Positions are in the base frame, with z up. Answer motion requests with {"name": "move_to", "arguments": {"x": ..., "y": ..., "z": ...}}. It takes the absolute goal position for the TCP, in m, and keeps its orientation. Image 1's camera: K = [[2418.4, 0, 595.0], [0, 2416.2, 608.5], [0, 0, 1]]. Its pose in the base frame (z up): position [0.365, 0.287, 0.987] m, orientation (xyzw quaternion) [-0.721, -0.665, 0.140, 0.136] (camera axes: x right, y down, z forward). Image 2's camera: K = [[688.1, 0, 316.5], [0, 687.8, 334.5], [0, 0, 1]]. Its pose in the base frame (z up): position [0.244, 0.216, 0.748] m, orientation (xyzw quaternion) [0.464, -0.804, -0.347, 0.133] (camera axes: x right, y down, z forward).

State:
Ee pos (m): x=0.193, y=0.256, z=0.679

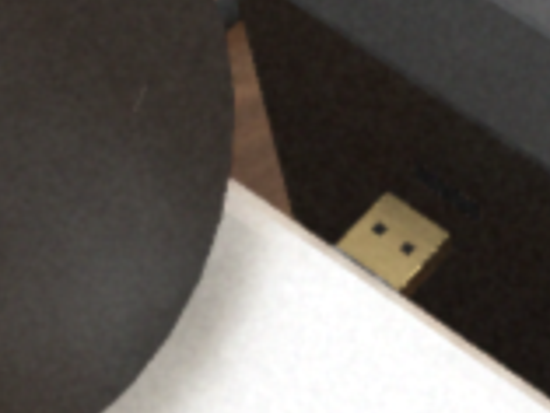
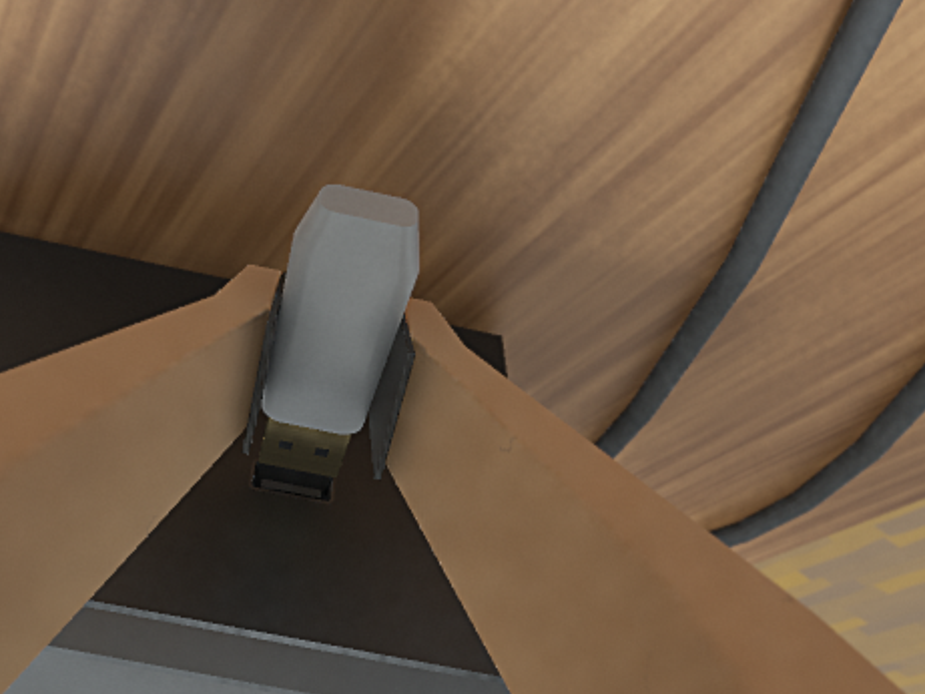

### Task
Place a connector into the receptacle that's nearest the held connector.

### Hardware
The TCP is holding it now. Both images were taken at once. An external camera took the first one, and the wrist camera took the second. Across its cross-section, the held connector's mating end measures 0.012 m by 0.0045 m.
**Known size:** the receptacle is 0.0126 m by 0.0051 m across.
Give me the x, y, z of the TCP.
x=0.193, y=0.256, z=0.679
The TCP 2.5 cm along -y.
{"name": "move_to", "arguments": {"x": 0.193, "y": 0.231, "z": 0.679}}
